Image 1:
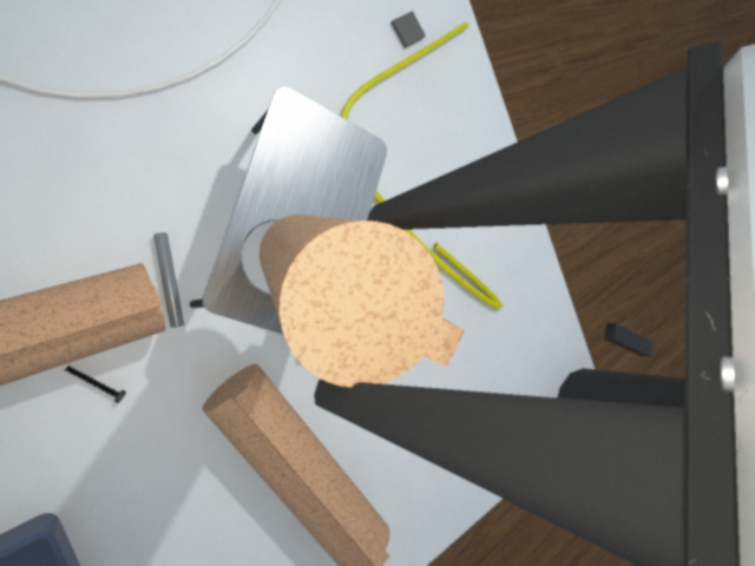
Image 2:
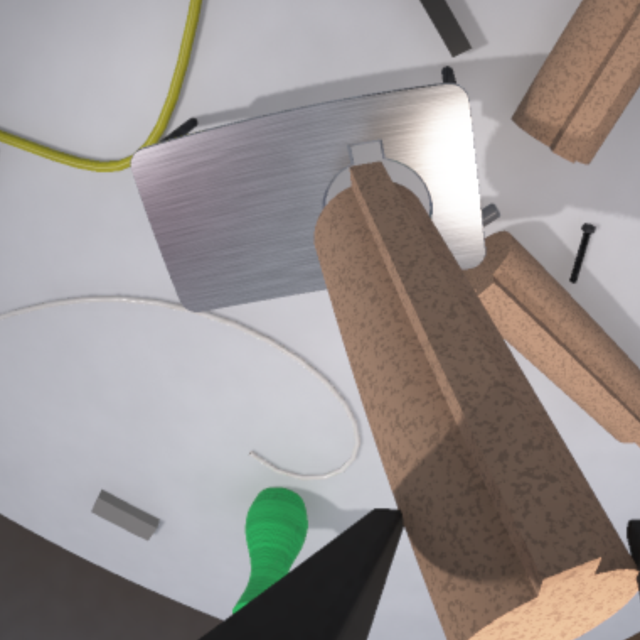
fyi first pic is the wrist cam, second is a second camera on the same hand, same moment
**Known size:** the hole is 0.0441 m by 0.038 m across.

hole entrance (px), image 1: [279, 257]
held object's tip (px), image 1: [299, 254]
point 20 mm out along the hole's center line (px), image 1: [293, 253]
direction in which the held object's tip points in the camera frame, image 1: [-0.27, -0.13, 0.95]
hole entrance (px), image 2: [377, 210]
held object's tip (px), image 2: [371, 232]
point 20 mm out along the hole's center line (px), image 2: [373, 233]
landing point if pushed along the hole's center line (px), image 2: [376, 204]
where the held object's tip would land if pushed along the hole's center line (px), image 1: [283, 259]

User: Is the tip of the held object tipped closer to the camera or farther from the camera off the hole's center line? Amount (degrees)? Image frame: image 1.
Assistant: farther, 17.1°

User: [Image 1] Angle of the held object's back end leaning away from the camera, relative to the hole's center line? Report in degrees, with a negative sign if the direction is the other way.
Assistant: -17.1

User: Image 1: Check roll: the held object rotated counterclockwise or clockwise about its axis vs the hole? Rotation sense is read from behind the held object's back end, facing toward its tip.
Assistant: clockwise

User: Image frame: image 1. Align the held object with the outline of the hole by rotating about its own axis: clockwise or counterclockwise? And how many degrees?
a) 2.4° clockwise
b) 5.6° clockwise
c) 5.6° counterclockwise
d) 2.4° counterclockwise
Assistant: c

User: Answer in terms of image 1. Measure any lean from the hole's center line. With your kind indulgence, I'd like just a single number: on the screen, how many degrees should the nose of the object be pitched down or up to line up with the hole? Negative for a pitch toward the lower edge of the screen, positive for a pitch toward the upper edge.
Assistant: -6.4°

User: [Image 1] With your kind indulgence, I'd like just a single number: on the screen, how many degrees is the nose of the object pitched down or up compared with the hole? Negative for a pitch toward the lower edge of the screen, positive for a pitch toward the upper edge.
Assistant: +6.4°

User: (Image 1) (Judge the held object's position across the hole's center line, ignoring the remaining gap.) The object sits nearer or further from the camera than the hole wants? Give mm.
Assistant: Further, 1.6 mm.

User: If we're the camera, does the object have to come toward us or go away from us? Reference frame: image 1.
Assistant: toward us

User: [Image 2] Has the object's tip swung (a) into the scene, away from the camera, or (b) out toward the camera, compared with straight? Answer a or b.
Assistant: b

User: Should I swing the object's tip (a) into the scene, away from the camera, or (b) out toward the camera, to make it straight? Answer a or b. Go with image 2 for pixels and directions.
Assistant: a

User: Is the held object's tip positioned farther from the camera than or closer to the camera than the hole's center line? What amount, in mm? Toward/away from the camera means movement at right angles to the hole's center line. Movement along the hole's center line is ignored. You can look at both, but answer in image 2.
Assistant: closer, 1.9 mm
